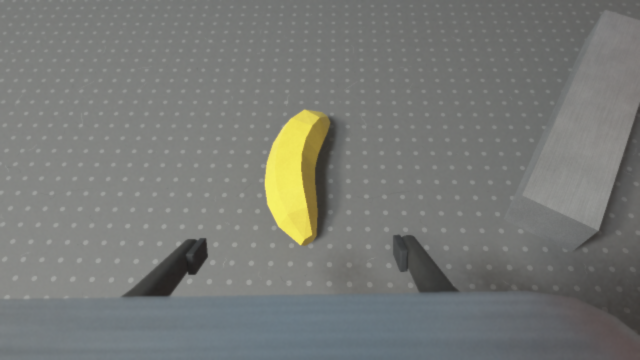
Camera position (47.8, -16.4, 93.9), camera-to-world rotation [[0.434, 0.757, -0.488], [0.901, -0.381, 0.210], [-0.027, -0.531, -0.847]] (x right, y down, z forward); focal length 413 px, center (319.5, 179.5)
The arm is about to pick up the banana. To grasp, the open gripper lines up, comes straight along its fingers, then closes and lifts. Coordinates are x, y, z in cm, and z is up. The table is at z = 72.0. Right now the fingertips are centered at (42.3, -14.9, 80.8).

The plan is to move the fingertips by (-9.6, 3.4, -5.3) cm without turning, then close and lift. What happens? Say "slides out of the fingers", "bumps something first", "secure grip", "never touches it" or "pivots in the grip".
never touches it

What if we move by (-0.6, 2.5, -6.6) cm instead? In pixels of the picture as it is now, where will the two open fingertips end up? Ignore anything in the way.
(286, 268) and (413, 266)

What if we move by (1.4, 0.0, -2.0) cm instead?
(233, 301) and (406, 298)
